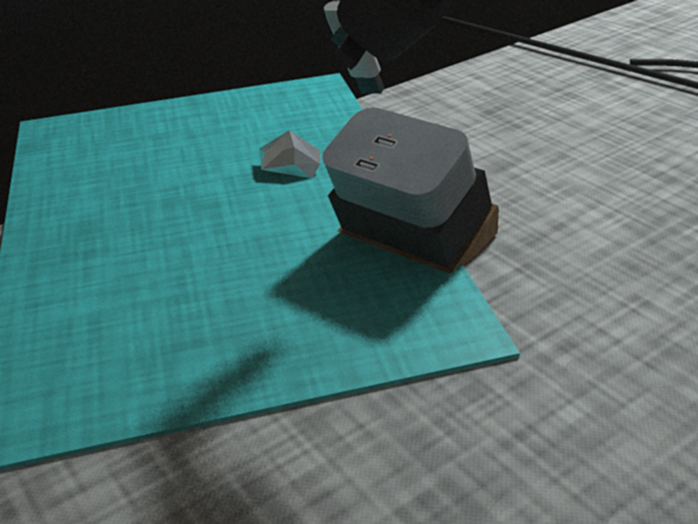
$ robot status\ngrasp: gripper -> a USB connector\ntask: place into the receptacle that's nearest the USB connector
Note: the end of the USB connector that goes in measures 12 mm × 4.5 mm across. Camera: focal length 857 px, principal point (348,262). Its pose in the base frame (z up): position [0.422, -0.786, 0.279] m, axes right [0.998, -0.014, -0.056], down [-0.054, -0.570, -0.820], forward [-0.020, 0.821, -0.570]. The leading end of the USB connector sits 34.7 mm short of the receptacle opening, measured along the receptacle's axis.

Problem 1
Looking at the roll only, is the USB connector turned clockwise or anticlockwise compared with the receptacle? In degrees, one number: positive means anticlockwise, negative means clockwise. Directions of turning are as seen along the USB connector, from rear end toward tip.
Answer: +9

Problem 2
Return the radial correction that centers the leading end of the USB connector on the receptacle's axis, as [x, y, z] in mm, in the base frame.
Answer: [-2.1, -1.3, -0.9]

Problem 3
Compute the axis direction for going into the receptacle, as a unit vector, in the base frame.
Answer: [0.22, 0.27, -0.94]

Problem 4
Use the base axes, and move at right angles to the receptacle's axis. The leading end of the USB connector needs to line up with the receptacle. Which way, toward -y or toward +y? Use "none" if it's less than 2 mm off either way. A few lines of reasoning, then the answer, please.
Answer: Move to the right ≈ -2.4 mm, along [0.96, 0.09, 0.25]
Move further from the camera ≈ -1.2 mm, along [-0.15, 0.96, 0.24]
y: -2.4 × 0.09 + -1.2 × 0.96 = -1.4 mm
So: none

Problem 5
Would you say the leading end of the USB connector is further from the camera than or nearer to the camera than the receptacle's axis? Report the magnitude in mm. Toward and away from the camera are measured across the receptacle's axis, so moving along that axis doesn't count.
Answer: 1.2 mm further

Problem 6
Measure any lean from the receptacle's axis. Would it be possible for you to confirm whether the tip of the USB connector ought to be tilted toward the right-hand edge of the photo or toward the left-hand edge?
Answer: It ought to be tilted toward the left-hand edge.

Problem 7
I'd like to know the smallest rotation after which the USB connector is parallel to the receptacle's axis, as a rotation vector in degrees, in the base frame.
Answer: [4, 4, 2]

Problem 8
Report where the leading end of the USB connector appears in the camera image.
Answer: (373,91)

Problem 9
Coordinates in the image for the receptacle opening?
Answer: (384,141)

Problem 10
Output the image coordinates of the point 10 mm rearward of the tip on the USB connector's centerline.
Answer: (366,75)

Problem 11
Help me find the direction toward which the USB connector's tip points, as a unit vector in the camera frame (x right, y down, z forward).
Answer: [0.34, 0.65, 0.68]

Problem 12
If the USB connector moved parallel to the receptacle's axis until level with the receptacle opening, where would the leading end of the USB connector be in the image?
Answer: (388,139)
